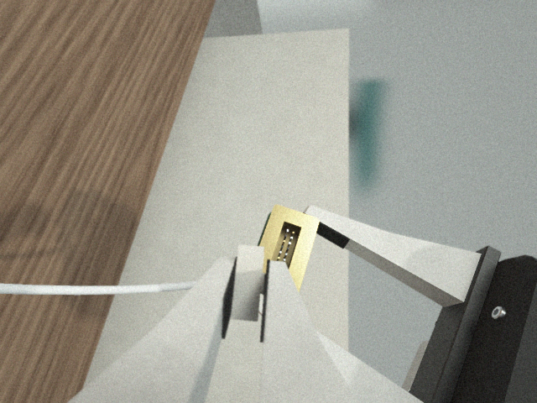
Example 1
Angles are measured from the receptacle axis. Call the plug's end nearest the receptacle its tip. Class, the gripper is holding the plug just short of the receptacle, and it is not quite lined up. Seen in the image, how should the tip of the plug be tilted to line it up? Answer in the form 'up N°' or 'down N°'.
down 10°

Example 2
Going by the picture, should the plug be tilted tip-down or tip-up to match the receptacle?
tip-down

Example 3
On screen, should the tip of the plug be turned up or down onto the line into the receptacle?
down

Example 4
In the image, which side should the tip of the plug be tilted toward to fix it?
Left

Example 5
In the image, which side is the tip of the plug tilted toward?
Right

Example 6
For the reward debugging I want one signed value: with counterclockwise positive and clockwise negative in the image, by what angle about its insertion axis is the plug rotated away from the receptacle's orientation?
14°

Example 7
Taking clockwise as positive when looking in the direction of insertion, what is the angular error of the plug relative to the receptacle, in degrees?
-14°

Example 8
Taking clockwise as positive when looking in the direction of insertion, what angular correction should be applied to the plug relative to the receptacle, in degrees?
14°

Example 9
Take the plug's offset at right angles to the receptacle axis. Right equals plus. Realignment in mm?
13.9 mm

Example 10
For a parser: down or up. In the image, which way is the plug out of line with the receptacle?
down

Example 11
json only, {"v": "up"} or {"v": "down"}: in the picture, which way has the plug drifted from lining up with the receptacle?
{"v": "down"}

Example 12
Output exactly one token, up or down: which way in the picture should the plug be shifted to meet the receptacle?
up
